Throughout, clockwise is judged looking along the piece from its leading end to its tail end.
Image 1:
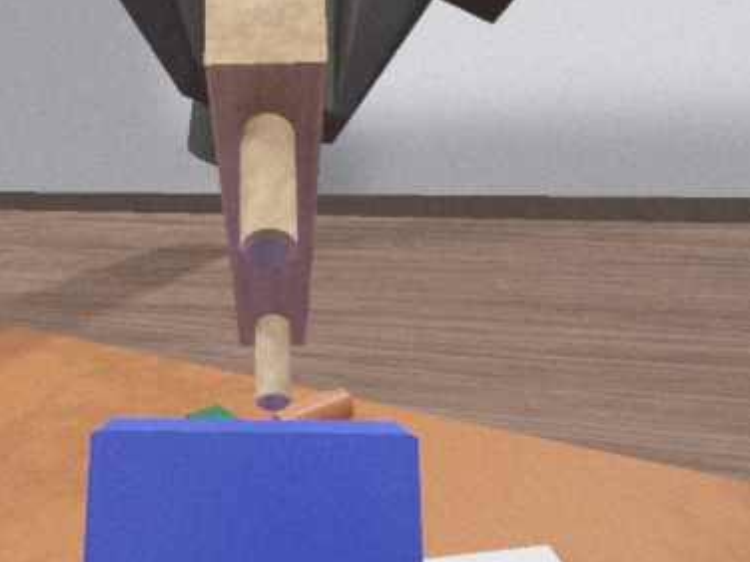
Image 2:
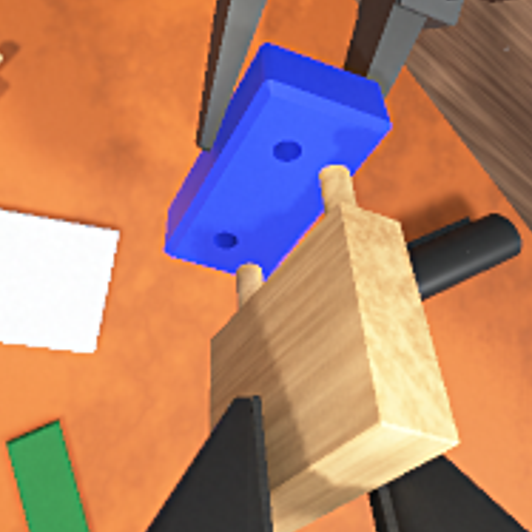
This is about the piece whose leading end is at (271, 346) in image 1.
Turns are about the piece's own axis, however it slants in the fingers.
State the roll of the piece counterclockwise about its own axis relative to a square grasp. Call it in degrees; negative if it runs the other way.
24
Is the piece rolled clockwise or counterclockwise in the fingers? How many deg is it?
counterclockwise, 24 degrees
